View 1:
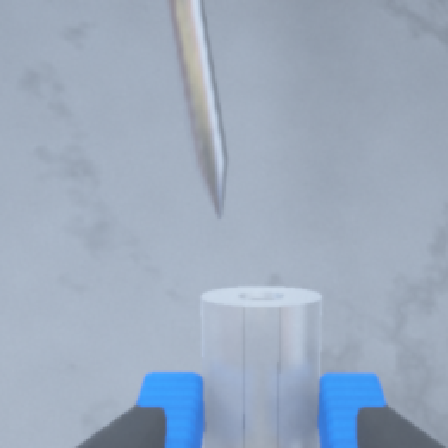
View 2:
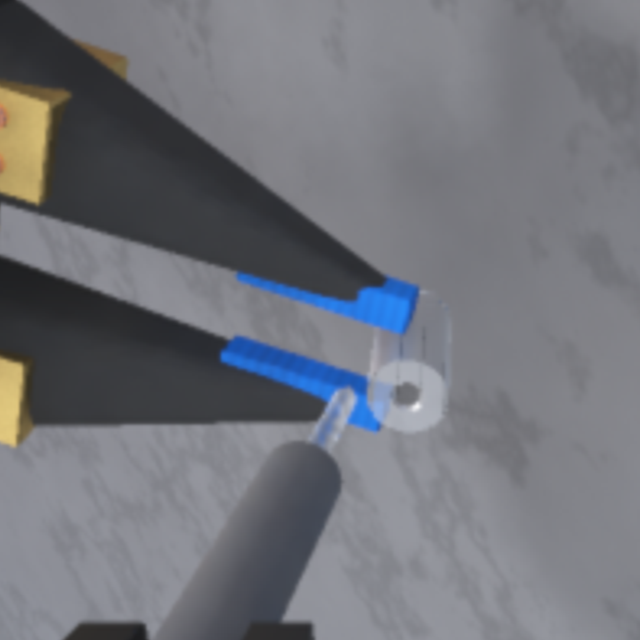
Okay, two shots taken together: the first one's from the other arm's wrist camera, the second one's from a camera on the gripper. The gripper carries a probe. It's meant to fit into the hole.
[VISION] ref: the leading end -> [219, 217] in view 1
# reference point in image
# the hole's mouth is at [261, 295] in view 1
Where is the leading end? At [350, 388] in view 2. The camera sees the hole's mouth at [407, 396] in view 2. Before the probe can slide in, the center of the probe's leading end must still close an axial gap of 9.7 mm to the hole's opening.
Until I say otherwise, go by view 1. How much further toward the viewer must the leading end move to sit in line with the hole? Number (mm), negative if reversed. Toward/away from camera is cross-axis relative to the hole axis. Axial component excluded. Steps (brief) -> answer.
View 1: leading end at [219, 217], hole at [261, 295]
View 2: leading end at [350, 388], hole at [407, 396]
Let g be the gap along the axis, d the offset away from view 1's camera, and s the offset to the right in view 1
s ≈ -4.5 mm
In view 1 it looks 7.9 mm out along the axis: 0.99 g + 0.16 d = 7.9
In view 2 it looks -9.5 mm across the axis (right is positive): 0.99 d - 0.13 s = -9.5
Solving: g = 9.6 mm, d = -10.2 mm
So: -10.2

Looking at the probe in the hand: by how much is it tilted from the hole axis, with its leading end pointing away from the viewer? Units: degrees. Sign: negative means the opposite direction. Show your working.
If it were straight, the probe would be seen about 86° from end-on
It's seen about 79° from end-on
Its back end leans 86 - 79 = 7° toward the viewer, so its leading end points away from the viewer
So: +7

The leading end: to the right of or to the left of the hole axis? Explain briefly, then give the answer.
Leading end at [219, 217], hole at [261, 295]
Gap along the axis ≈ 9.7 mm
Pushed straight in, it lands at [221, 312]
Its miss has a component of 40.3 px to the left
Scale that way ≈ 8.97 px/mm
Offset = 40.3 / 8.97 = 4.5 mm
So: left
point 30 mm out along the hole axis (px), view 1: [262, 13]
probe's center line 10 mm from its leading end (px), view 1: [202, 114]
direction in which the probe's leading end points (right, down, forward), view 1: [0.15, 0.89, 0.42]
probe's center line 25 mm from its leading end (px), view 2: [322, 440]
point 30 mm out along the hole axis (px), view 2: [399, 489]
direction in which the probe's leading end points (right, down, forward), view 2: [0.00, -0.41, 0.91]
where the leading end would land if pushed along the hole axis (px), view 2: [354, 361]

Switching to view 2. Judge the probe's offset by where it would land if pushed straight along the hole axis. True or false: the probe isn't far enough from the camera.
True

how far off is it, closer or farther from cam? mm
closer, 5.4 mm
